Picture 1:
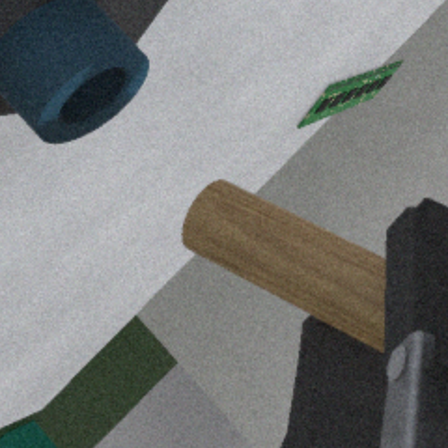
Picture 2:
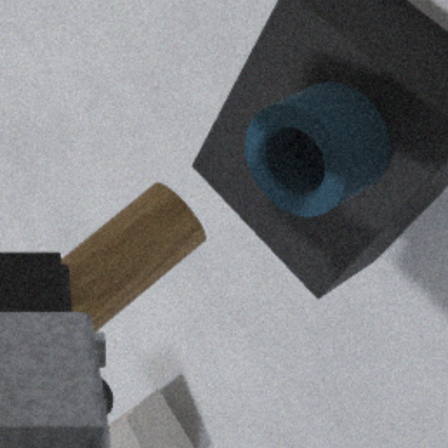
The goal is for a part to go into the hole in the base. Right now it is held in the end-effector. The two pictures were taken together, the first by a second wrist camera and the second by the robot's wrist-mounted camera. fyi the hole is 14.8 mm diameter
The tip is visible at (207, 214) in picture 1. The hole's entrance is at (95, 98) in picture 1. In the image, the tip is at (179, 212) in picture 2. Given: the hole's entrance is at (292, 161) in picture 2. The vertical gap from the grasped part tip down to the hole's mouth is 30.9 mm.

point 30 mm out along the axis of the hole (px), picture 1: (200, 211)
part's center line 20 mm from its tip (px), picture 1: (297, 260)
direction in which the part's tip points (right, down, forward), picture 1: [-0.87, -0.38, 0.30]
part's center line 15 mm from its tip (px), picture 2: (118, 262)
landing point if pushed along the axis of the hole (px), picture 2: (287, 155)
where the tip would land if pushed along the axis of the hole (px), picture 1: (100, 98)
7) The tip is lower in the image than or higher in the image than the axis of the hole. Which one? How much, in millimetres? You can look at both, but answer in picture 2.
1.6 mm higher
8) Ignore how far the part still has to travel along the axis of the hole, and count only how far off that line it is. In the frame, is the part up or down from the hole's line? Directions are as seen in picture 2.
It's up from the line in the frame.
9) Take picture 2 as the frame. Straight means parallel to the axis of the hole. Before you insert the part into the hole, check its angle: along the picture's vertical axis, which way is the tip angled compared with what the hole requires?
Up
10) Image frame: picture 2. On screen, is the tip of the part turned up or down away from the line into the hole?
up
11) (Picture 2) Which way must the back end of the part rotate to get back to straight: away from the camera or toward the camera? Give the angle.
Toward the camera, 21°
